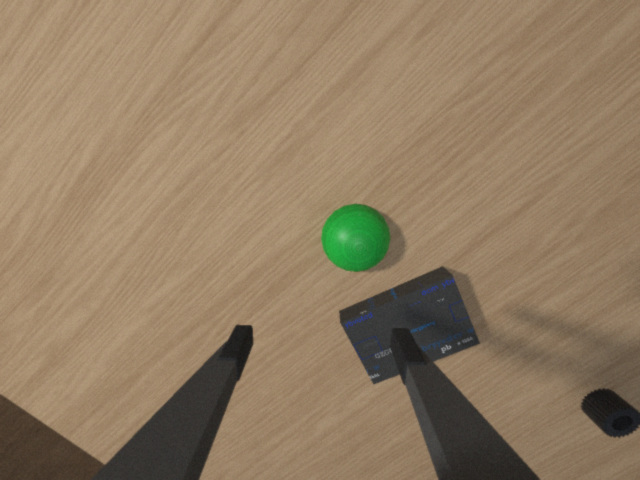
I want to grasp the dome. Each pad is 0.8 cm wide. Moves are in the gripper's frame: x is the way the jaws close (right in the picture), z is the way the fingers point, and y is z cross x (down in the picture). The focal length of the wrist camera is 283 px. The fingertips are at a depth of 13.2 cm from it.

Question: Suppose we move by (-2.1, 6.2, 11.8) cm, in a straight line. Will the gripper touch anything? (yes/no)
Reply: yes
